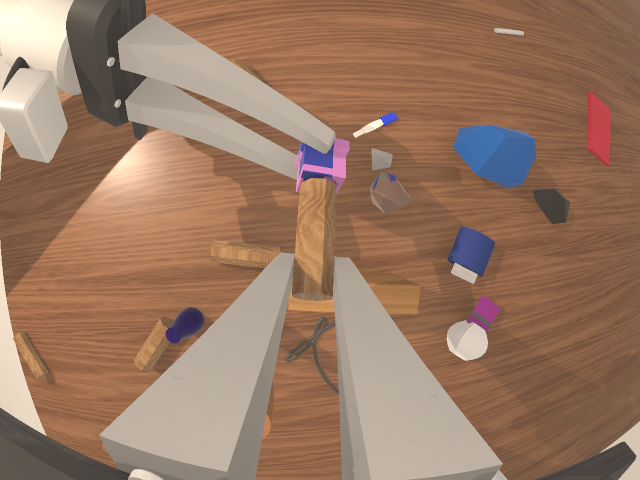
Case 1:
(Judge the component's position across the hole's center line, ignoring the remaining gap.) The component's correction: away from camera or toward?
Away from the camera.
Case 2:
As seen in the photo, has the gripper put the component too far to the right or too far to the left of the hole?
It has put it too far to the left.
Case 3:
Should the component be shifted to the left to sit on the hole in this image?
No
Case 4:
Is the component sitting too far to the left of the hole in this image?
Yes
